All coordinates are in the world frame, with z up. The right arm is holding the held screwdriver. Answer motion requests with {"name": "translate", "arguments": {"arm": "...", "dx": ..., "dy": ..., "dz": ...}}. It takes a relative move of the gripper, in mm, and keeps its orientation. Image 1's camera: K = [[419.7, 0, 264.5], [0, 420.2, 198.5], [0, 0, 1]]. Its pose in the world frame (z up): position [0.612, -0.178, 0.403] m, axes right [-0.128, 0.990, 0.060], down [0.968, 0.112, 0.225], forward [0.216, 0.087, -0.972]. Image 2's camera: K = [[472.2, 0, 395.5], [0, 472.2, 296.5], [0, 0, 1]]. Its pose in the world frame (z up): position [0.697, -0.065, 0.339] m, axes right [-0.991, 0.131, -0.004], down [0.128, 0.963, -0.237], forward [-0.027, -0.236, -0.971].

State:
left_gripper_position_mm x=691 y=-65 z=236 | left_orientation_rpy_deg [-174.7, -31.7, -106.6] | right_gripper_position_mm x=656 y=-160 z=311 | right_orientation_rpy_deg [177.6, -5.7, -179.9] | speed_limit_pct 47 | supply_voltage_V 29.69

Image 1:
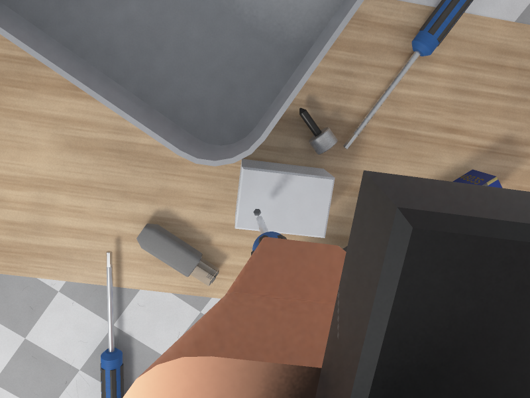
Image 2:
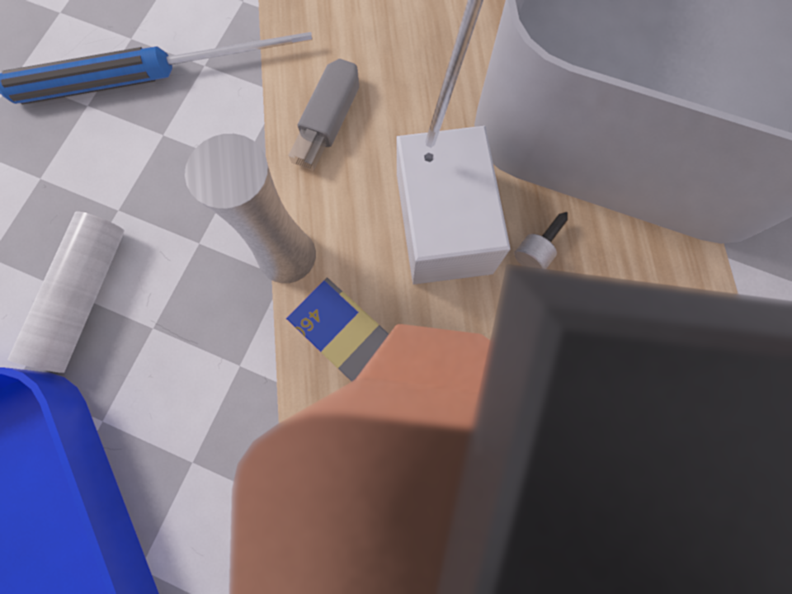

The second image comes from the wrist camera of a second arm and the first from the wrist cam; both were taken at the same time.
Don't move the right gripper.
{"name": "translate", "arguments": {"arm": "right", "dx": 0, "dy": 0, "dz": 0}}
